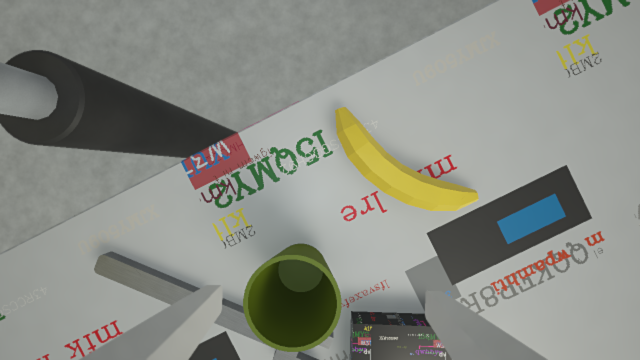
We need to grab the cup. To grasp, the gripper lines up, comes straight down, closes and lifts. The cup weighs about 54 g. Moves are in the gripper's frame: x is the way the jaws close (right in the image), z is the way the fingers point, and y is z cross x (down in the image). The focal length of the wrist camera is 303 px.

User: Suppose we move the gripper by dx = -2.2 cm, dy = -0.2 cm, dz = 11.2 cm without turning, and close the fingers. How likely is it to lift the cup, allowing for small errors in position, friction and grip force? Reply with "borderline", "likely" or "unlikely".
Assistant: unlikely

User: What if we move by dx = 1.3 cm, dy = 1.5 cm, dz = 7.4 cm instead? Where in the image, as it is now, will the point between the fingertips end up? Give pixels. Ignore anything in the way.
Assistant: (341, 276)

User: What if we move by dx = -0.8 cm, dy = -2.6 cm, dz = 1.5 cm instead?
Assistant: (309, 236)

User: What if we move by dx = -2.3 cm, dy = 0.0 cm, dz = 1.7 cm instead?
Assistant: (278, 284)

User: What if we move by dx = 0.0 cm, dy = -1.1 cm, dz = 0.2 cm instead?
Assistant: (323, 275)
